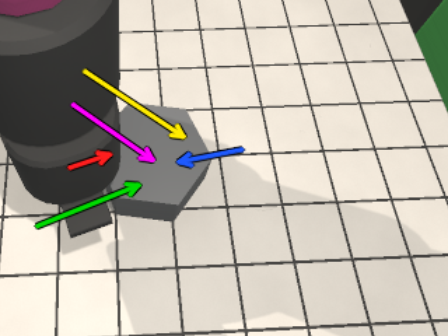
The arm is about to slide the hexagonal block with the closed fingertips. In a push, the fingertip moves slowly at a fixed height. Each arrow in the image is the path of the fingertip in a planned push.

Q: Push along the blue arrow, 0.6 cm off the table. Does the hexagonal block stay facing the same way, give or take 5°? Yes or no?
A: Yes
